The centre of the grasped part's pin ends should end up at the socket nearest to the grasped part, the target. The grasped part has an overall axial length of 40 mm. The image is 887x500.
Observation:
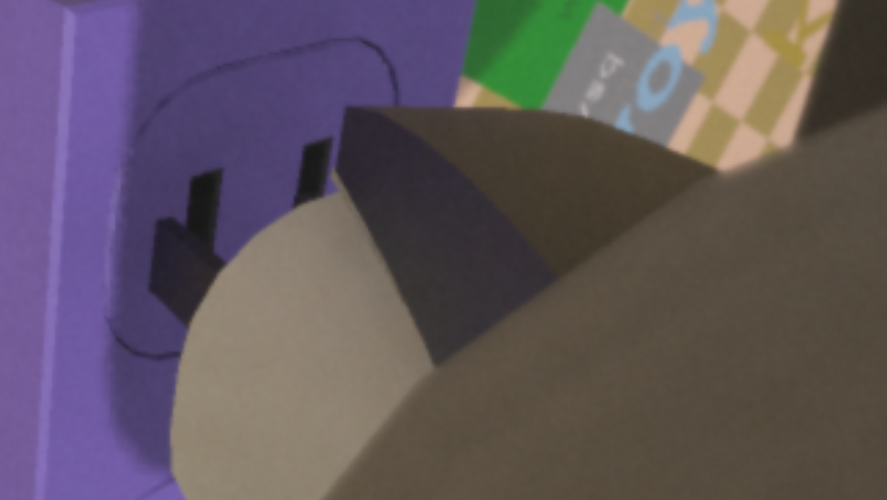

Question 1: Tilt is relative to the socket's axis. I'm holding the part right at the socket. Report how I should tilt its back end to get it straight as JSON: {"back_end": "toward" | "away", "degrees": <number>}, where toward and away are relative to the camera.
{"back_end": "away", "degrees": 9}

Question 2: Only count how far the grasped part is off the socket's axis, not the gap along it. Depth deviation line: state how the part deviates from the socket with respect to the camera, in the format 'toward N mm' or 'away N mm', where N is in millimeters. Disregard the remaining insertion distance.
toward 5.5 mm

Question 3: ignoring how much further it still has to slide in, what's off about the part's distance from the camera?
it's too close

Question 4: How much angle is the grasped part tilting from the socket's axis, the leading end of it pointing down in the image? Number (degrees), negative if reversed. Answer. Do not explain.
-7

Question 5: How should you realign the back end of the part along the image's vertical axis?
Tilt it up

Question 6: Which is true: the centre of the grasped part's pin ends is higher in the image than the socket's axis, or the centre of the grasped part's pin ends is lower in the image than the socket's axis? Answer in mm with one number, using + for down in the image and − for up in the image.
3.9
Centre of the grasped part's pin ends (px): [227, 238]
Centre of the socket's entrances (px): [258, 200]
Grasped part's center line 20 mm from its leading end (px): [381, 367]
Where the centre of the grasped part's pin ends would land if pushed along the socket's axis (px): [197, 222]
